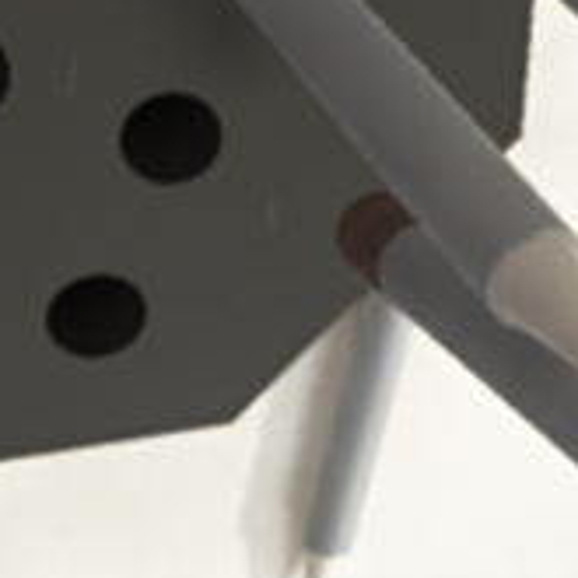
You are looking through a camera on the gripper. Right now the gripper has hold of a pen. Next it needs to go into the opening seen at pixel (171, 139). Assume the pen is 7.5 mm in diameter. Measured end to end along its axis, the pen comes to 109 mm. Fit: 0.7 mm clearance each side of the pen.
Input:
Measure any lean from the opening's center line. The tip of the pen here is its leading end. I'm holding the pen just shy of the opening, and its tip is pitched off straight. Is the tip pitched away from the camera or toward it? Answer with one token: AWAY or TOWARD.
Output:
AWAY
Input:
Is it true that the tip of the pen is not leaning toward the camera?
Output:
Yes
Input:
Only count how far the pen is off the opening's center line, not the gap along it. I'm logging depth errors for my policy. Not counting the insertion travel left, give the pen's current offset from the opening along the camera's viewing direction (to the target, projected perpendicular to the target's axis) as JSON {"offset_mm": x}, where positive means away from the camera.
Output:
{"offset_mm": 6.6}
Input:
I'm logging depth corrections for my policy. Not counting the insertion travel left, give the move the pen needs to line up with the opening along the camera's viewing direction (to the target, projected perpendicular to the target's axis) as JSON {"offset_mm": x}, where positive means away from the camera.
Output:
{"offset_mm": -6.6}
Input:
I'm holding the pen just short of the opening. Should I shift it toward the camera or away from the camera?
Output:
I should shift it toward the camera.
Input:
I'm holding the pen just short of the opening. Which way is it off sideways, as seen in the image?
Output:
Right.
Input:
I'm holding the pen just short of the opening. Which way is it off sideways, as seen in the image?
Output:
Right.
